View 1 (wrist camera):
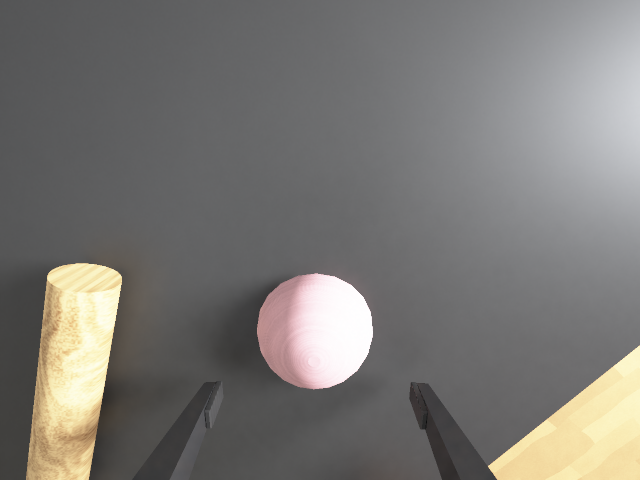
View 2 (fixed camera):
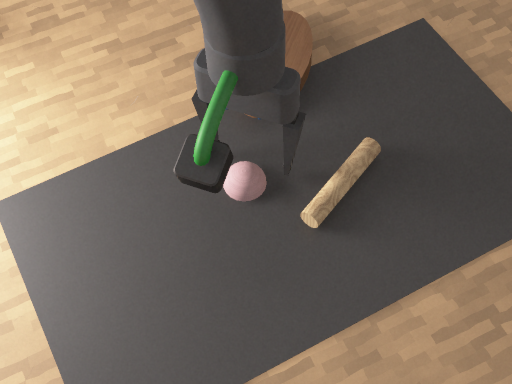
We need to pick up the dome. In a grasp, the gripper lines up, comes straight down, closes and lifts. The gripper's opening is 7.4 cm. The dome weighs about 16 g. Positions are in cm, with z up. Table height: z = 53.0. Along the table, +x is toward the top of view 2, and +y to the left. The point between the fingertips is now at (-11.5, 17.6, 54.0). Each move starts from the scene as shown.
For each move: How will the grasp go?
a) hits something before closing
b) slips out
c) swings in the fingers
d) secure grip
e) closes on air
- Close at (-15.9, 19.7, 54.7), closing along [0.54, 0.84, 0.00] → e
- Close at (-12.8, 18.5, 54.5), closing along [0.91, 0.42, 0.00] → b
